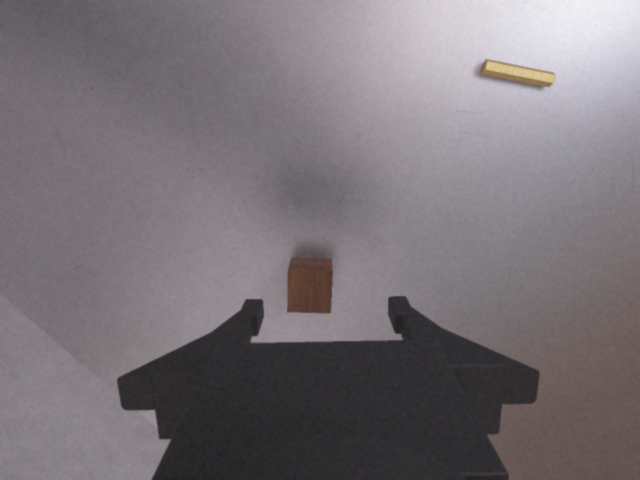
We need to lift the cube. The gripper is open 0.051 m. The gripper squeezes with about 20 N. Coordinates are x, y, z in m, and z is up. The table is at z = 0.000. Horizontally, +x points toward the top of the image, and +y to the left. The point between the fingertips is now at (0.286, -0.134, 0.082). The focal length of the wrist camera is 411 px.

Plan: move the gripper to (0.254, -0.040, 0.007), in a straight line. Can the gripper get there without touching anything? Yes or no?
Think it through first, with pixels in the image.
Path of the gripper's tip: (325, 307) to (170, 304)
Height above the table: 0.082 m to 0.007 m
Nothing is in the way.
Answer: Yes
